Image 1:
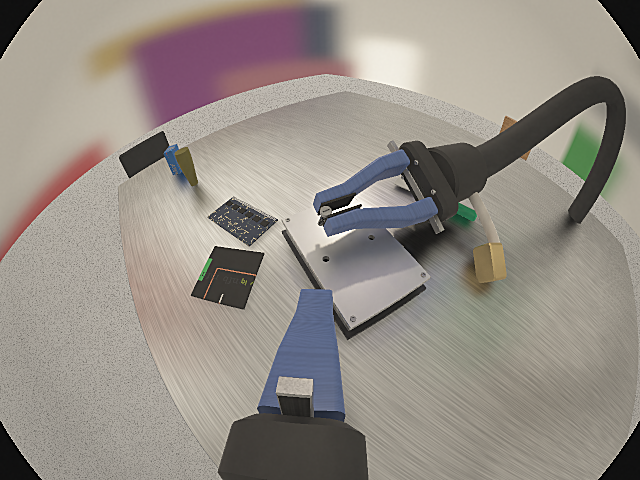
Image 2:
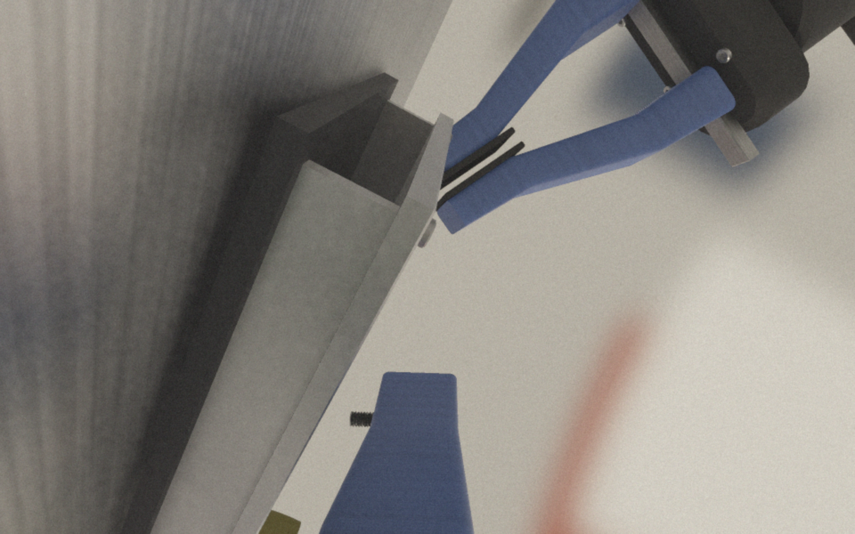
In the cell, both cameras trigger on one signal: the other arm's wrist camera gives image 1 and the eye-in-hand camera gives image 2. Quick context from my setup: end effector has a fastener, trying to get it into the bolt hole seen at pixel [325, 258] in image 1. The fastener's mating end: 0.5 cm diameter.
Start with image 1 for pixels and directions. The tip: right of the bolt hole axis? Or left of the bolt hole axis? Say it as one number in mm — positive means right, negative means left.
-4.1

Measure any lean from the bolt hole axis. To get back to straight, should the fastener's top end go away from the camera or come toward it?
Away

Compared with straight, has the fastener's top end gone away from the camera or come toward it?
Toward

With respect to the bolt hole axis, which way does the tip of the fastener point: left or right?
Left

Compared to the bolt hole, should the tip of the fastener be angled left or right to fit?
Right.

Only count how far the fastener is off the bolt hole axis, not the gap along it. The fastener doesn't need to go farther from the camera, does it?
No, it doesn't.

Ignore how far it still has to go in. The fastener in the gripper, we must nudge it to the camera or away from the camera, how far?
To the camera, 30.0 mm.
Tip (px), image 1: (320, 223)
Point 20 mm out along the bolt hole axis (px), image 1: (325, 244)
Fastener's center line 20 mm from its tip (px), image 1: (324, 215)
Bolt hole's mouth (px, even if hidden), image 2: (353, 316)
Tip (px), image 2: (350, 418)
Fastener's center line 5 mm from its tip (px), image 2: (366, 419)
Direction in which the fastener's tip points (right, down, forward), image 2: [-1.00, -0.02, 0.03]
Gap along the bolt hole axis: 13.8 mm
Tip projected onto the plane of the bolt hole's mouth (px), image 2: (310, 400)
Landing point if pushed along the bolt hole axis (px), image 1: (320, 233)

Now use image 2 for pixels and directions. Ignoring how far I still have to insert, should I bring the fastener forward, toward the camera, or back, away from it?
I should bring it forward.

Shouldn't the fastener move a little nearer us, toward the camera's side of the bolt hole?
Yes
